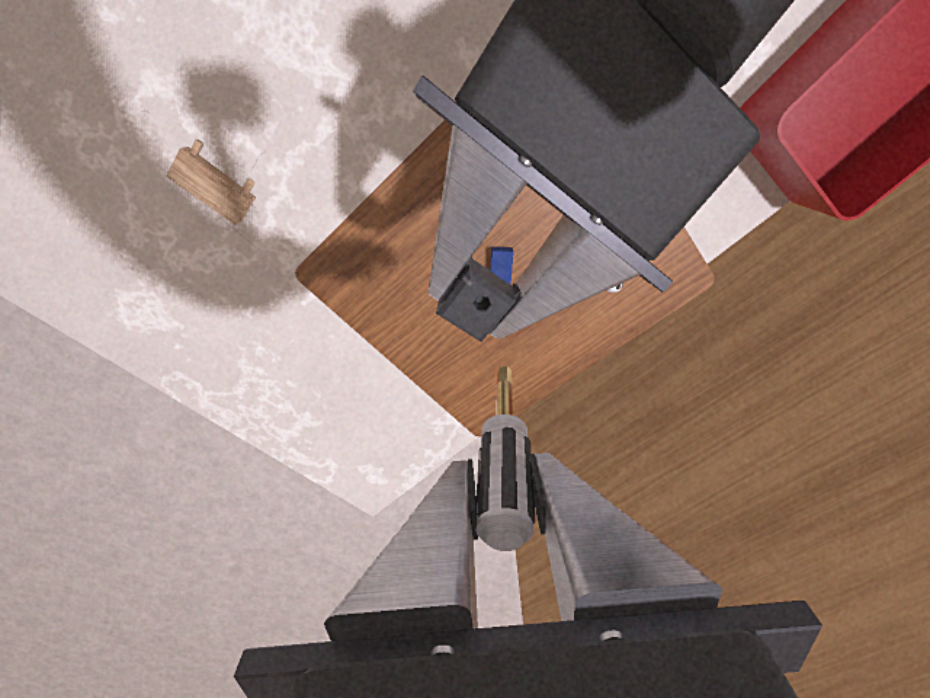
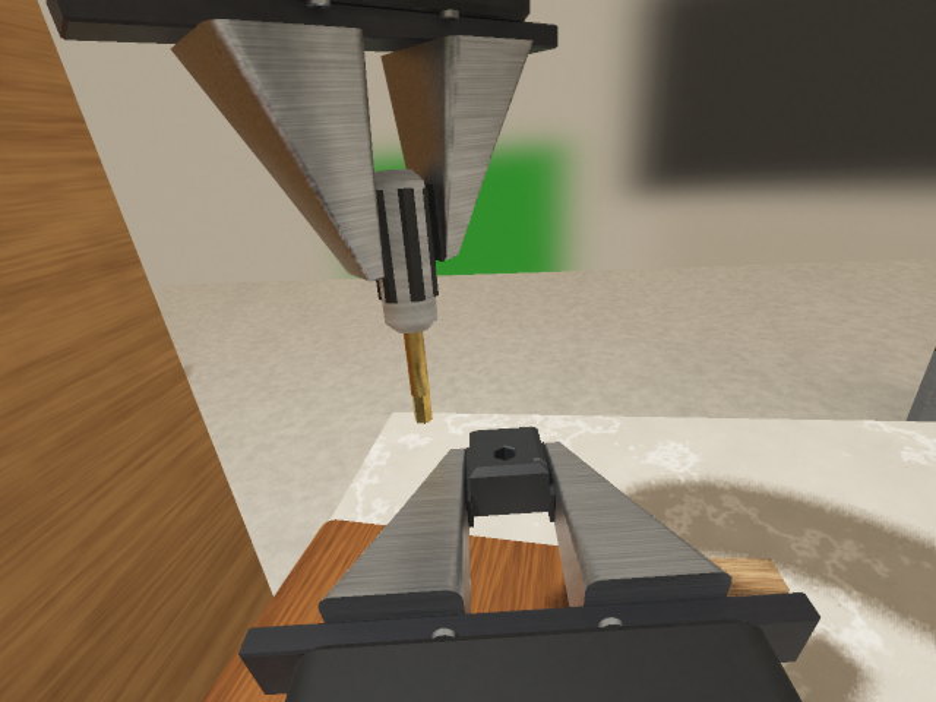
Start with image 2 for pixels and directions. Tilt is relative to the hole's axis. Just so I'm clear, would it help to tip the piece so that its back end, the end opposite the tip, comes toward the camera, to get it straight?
Yes
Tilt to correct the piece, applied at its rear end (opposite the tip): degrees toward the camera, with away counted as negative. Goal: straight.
5°
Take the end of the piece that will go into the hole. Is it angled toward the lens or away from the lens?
Toward the lens
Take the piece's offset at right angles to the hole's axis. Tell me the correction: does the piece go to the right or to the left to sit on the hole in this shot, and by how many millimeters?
To the right, 24.3 millimeters
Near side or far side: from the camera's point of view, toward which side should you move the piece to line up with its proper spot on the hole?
Near side
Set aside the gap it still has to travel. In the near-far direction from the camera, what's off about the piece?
It's too far from the camera.
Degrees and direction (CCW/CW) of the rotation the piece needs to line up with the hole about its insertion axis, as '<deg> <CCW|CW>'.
20 CW
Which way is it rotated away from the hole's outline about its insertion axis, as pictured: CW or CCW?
CCW
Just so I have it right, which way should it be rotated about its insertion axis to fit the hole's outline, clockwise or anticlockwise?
Clockwise
